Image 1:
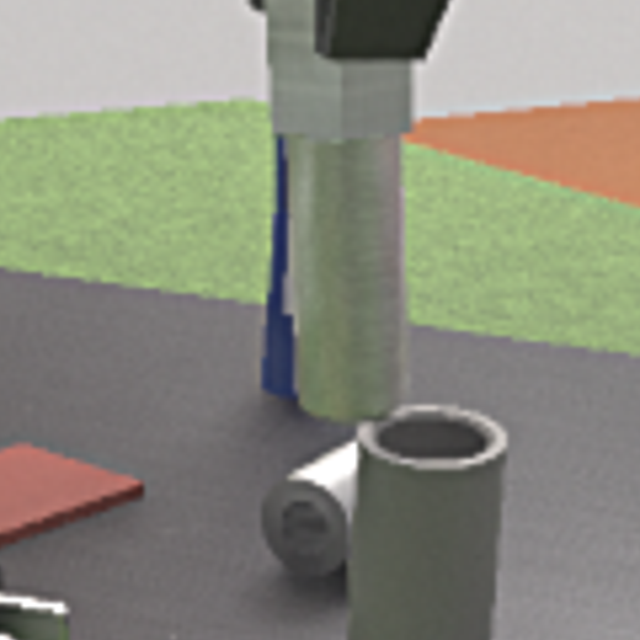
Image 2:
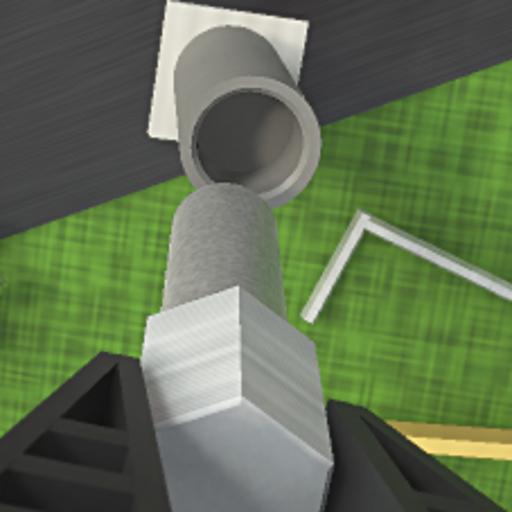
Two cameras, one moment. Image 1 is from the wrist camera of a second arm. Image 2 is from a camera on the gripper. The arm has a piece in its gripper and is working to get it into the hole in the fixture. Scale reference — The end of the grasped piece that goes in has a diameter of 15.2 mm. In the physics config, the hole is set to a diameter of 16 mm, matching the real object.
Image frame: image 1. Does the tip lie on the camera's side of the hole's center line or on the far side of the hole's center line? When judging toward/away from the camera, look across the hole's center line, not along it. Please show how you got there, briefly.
Image 1: tip at (354, 409), hole at (432, 435)
Image 2: tip at (224, 227), hole at (250, 145)
Let g be the gap along the axis, d the offset away from image 1's camera, and s the offset to the right in image 1
s ≈ -11.0 mm
In image 1 it looks 3.0 mm out along the axis: 0.91 g + 0.41 d + 0.01 s = 3.0
In image 2 it looks 10.2 mm out along the axis: 0.28 g - 0.82 d - 0.5 s = 10.2
Solving: g = 5.2 mm, d = -4.0 mm
Answer: Camera's side
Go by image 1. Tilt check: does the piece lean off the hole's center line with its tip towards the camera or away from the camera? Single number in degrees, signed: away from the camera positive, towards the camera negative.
-1
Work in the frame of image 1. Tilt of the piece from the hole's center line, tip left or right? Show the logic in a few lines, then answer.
Tip at (354, 409)
30 mm back along its center line: (346, 201)
If it were straight, that would be at (365, 202)
The difference has a component of 18.6 px left
At about 7.59 px/mm, that's 18.6 / 7.59 = 2.5 mm
Its back end leans asin(2.5 / 30) = 5° that way, so its tip points right
Answer: Right
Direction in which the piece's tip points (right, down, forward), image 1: [-0.01, 0.96, 0.28]
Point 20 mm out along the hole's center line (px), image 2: (264, 186)
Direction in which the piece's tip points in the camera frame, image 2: [0.06, -0.24, 0.97]
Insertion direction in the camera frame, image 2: [-0.01, -0.19, 0.98]
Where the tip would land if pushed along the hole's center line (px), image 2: (221, 215)
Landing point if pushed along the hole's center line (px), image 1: (352, 443)
